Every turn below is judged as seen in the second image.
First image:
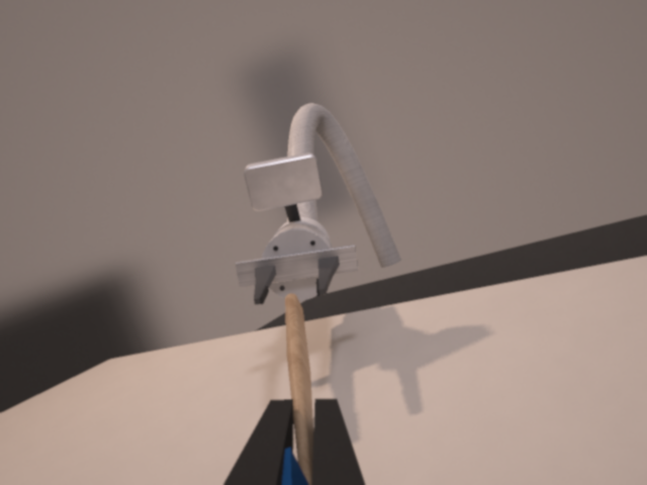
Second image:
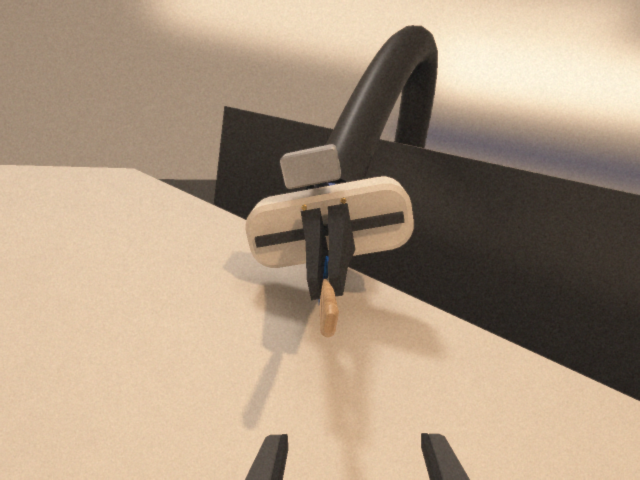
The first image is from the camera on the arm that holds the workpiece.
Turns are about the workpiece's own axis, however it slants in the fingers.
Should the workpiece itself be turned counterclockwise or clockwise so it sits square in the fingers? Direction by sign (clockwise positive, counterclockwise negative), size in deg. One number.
-20
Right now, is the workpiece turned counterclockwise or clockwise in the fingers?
clockwise
